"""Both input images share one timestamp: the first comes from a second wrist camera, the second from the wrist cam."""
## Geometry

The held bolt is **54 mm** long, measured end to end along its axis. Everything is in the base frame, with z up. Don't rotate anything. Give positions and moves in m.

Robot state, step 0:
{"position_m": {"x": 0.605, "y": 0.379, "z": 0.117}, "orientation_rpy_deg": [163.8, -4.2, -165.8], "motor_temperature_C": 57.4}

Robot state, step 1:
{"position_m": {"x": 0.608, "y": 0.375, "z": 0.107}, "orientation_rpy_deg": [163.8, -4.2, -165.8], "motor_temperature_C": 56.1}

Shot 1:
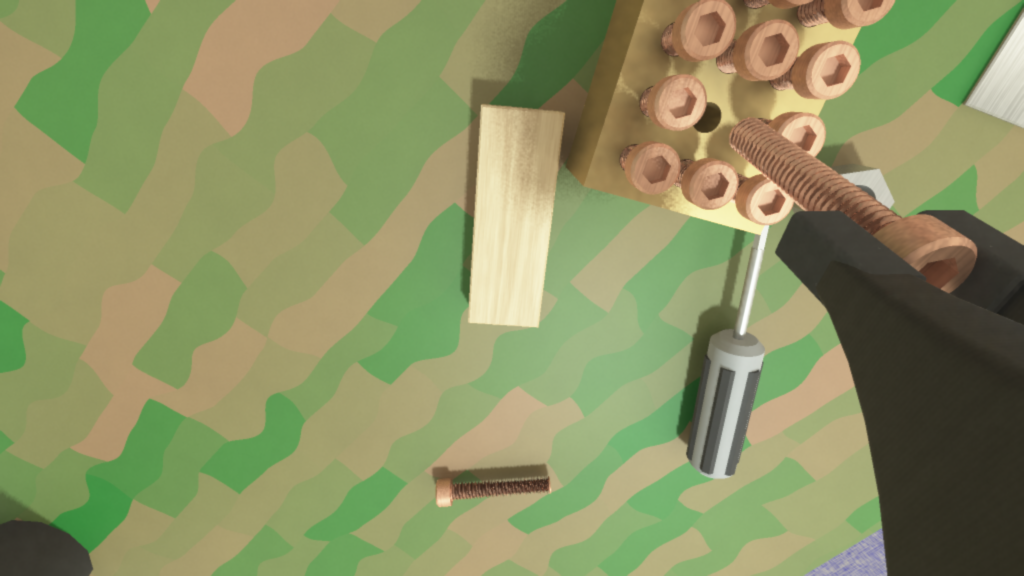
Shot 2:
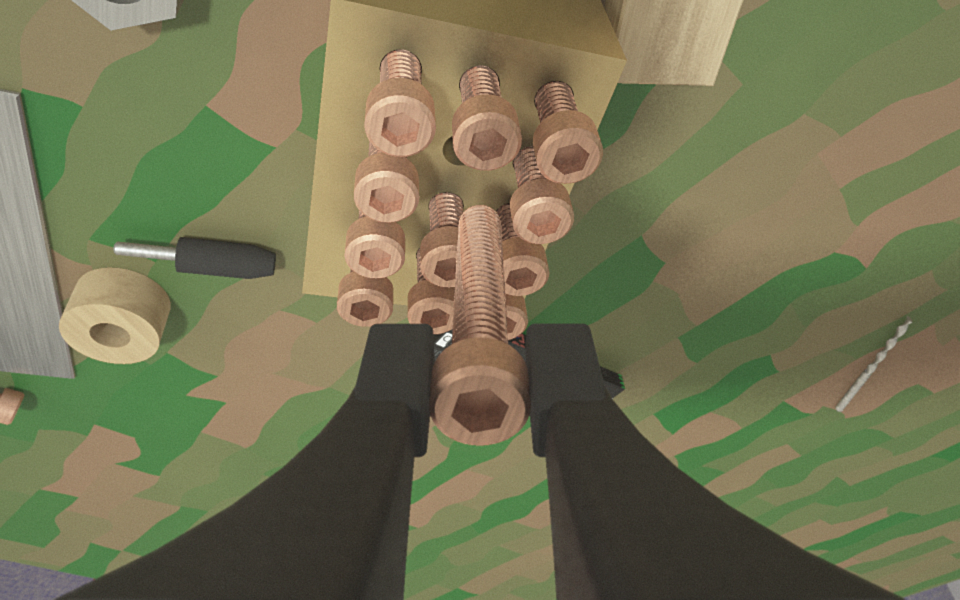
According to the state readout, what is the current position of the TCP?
{"x": 0.608, "y": 0.375, "z": 0.107}

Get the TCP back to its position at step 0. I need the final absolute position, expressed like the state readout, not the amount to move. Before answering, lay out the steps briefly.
Now at {"x": 0.608, "y": 0.375, "z": 0.107}
Move by {"x": -0.003, "y": 0.004, "z": 0.010}
x: 0.608 - 0.003 = 0.605
y: 0.375 + 0.004 = 0.379
z: 0.107 + 0.010 = 0.117
So: {"x": 0.605, "y": 0.379, "z": 0.117}

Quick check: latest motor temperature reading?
56.1 C

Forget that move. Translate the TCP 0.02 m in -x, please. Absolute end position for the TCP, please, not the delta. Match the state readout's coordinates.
{"x": 0.588, "y": 0.375, "z": 0.107}

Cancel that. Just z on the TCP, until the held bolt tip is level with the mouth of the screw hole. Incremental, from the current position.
{"x": 0.000, "y": 0.000, "z": -0.027}
